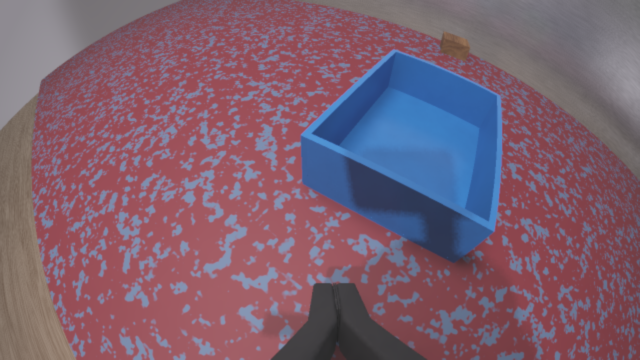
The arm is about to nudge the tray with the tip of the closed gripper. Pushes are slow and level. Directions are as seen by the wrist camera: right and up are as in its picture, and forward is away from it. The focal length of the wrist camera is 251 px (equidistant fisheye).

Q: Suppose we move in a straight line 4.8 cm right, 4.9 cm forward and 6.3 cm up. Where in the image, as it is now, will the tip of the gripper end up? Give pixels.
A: [404, 167]

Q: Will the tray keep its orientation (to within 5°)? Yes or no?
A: Yes

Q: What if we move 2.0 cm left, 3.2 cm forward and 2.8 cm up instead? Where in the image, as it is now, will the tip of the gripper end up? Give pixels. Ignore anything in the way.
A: [296, 228]
